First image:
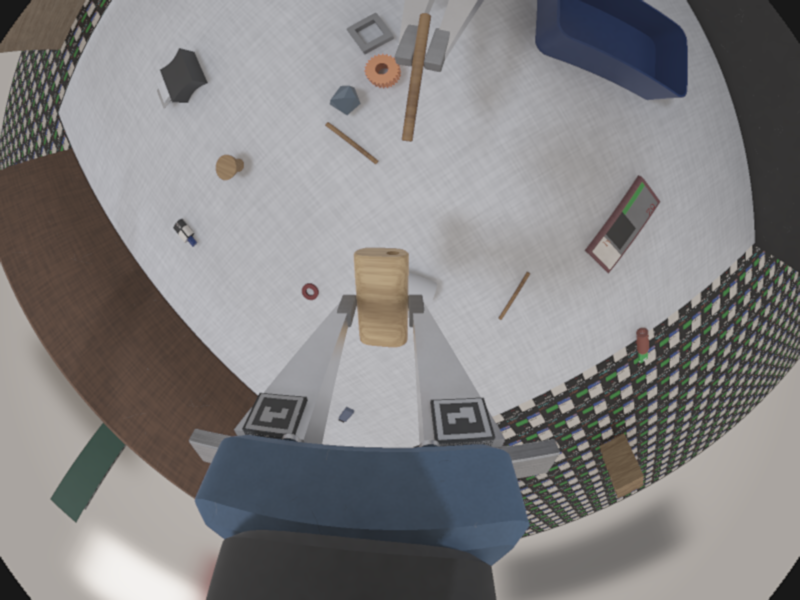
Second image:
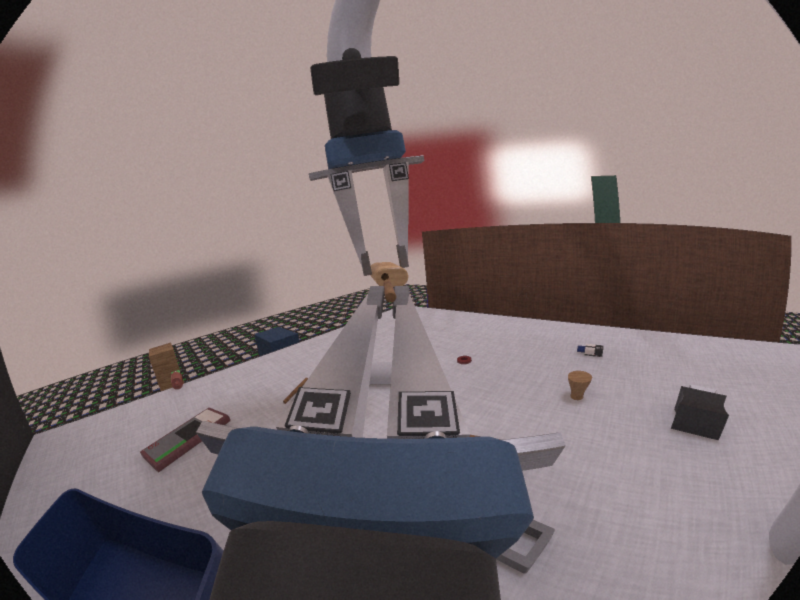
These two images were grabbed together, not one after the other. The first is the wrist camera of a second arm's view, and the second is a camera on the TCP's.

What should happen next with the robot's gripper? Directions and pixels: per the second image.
Swing the grasped component's rear end 8° right and 4° down in the image, pivoting on its tip. Move the grasped component 0.79 cm right and 0.39 cm down in the image. Then guide it straight in.
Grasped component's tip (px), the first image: [406, 141]
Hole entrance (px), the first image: [392, 253]
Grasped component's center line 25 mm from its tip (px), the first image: [414, 91]
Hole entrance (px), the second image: [385, 276]
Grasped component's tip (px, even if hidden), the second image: [387, 283]
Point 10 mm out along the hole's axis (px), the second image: [386, 278]
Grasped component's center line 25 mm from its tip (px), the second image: [388, 287]
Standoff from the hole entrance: 5.79 cm
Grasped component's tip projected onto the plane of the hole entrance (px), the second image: [376, 272]
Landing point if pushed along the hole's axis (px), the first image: [406, 256]
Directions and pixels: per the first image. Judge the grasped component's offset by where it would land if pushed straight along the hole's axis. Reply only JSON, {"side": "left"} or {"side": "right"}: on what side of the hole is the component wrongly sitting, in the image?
{"side": "right"}
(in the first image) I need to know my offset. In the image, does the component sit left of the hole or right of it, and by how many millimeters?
Right of it, 7.1 mm
